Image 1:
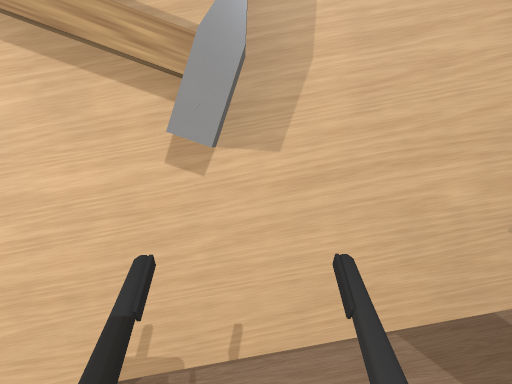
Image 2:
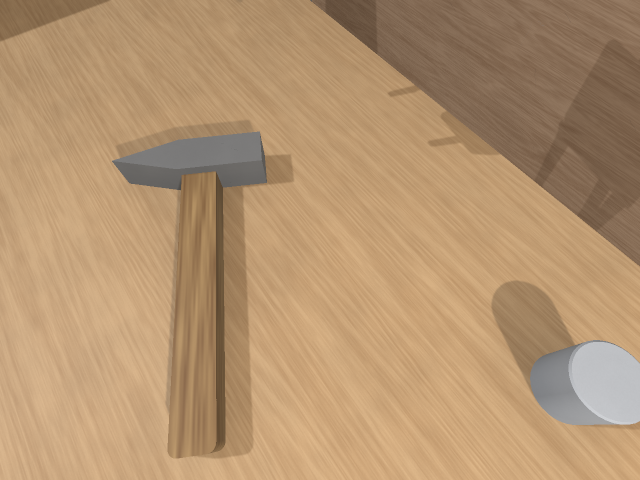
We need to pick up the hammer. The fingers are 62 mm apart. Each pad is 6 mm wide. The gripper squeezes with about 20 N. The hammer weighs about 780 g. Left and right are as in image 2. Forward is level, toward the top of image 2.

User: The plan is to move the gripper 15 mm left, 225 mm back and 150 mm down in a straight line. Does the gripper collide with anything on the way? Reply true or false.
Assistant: true
